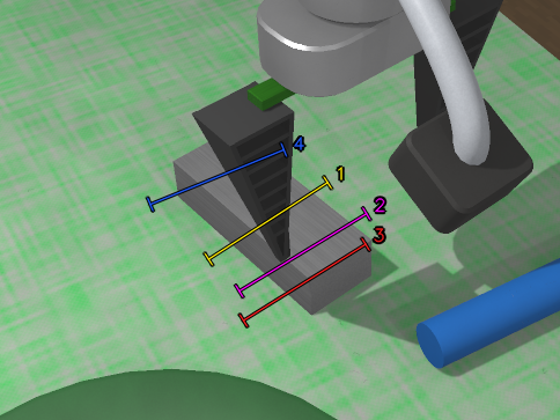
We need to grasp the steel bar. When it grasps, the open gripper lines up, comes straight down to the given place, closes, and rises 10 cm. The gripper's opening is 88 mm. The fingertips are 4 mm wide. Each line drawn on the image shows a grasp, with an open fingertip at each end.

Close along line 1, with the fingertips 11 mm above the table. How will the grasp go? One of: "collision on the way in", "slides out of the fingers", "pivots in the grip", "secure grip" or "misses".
secure grip
